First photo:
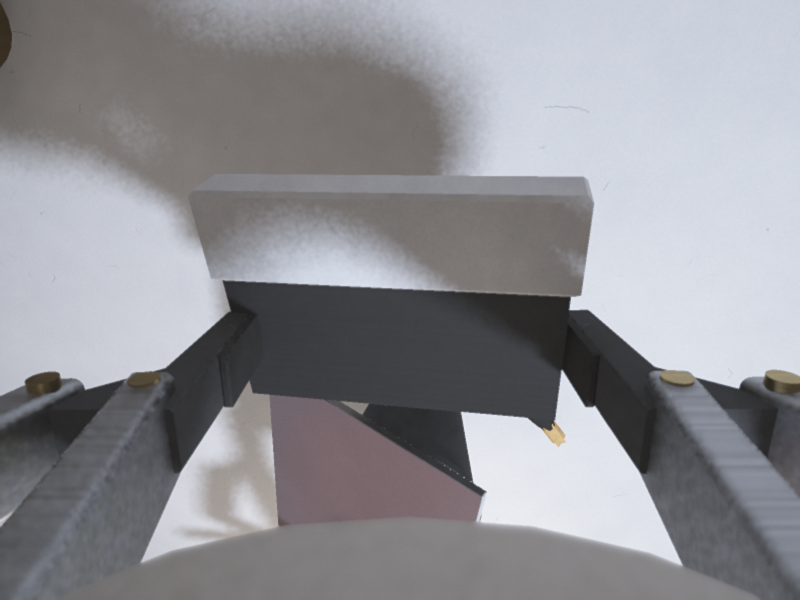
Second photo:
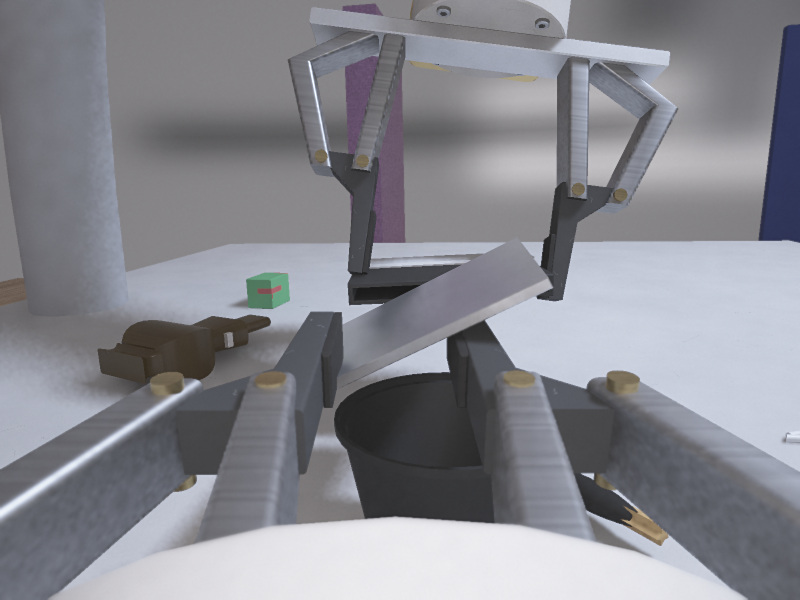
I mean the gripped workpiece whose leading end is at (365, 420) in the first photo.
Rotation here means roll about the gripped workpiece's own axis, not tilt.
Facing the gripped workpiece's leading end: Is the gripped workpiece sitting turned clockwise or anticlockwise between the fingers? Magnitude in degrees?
Clockwise, 27.9°
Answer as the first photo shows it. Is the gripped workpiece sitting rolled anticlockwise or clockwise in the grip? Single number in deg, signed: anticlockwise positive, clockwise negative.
-27.9
